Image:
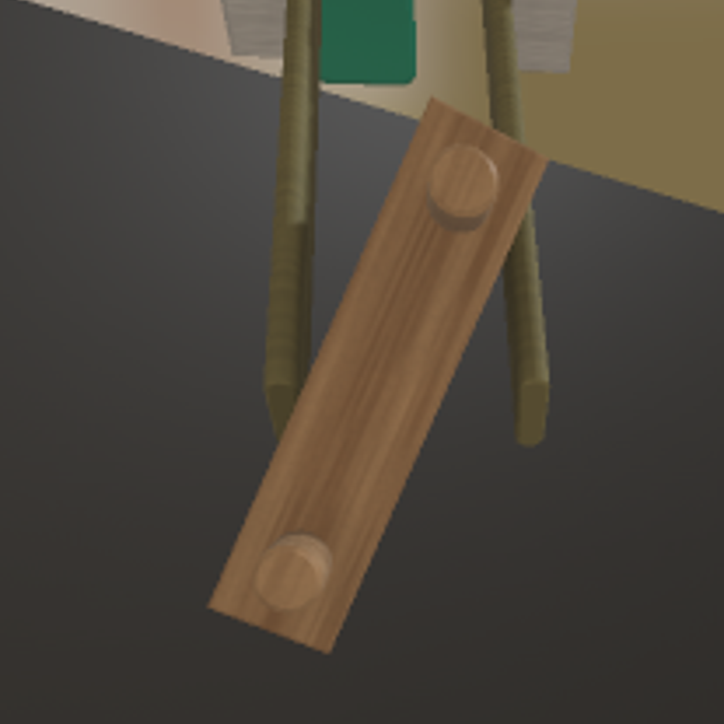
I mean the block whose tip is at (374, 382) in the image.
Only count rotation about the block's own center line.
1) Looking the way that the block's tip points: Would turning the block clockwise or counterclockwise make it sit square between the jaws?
clockwise

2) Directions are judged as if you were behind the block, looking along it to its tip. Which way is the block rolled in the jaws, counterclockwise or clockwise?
counterclockwise

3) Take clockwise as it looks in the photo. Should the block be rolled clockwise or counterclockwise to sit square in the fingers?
counterclockwise
